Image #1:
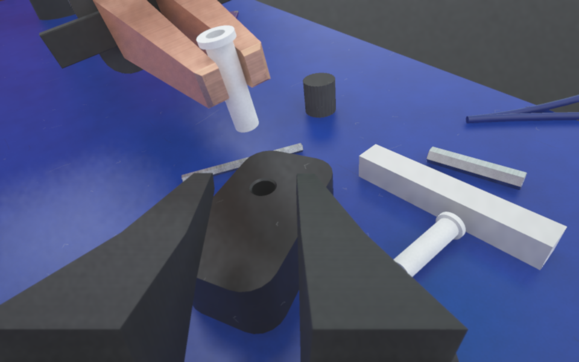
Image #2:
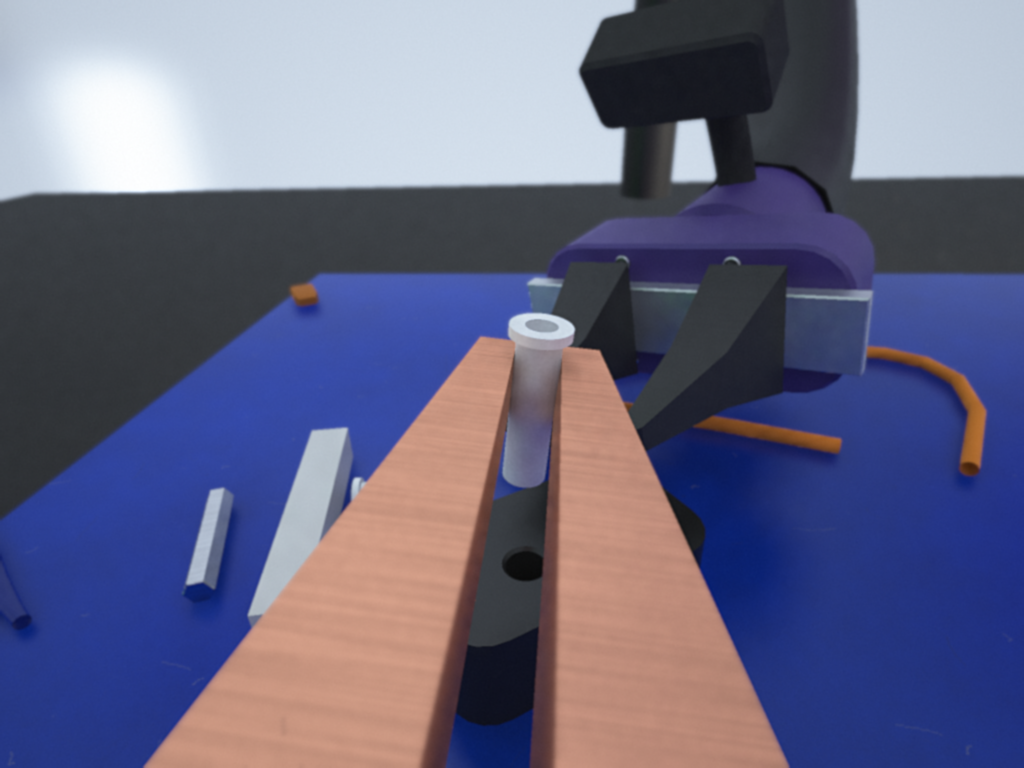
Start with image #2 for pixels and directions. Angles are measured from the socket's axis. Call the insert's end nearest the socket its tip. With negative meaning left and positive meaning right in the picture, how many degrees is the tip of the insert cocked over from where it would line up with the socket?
-7°
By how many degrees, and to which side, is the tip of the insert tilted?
7° to the left
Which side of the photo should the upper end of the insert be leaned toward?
The left.
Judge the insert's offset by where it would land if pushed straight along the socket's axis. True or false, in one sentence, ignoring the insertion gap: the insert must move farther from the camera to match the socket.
True, it must move farther from the camera.
